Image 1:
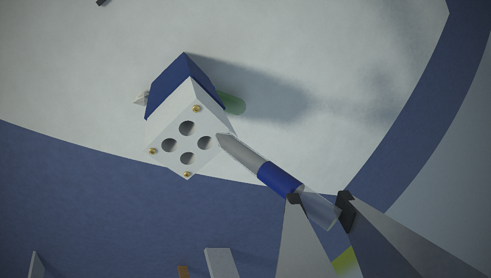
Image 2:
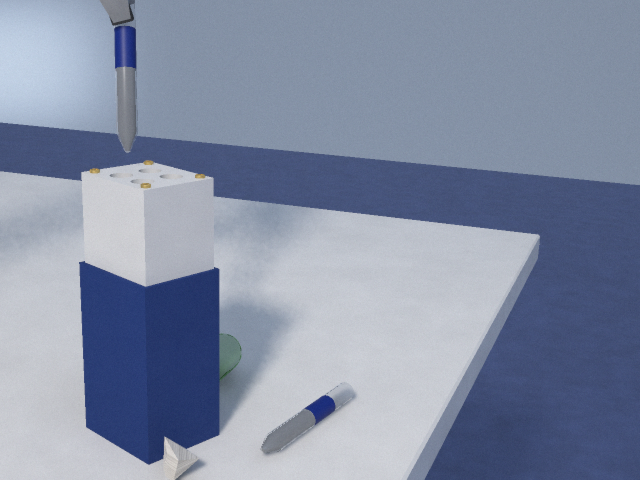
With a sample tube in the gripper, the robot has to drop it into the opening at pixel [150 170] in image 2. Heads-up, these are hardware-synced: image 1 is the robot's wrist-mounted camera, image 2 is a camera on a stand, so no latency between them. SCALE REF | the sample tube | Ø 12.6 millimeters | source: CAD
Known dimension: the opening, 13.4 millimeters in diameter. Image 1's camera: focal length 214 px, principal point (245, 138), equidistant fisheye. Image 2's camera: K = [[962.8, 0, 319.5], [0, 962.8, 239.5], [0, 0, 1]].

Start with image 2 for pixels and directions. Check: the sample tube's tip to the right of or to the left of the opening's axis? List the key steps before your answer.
Leading end at (127, 151), opening at (150, 170)
Gap along the axis ≈ 9.8 mm
Pushed straight in, it lands at (128, 168)
Its miss has a component of 21.9 px left
Scale that way ≈ 1.72 px/mm
Offset = 21.9 / 1.72 = 12.7 mm
So: left
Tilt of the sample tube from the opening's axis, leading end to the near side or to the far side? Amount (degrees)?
near side, 22°
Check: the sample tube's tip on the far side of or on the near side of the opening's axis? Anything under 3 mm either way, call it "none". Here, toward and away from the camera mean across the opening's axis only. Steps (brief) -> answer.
Image 2: leading end at (127, 151), opening at (150, 170)
Image 1: leading end at (216, 134), opening at (205, 143)
Let g be the gap along the axis, d the offset away from image 2's camera, and s the offset to the right in image 2
s ≈ -12.8 mm
In image 2 it looks 11.3 mm out along the axis: 0.98 g + 0.21 d = 11.3
In image 1 it looks 9.5 mm across the axis (right is positive): 0.99 d - 0.11 s = 9.5
Solving: g = 9.8 mm, d = 8.2 mm
So: far side
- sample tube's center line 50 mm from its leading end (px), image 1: (264, 170)
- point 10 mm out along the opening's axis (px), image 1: (207, 150)
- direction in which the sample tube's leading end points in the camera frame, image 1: [-0.65, -0.43, 0.63]
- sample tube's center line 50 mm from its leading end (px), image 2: (125, 69)
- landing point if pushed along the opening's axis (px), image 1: (213, 127)
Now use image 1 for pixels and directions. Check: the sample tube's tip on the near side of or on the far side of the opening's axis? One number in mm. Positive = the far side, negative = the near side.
-11.3
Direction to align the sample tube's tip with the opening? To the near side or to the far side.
far side
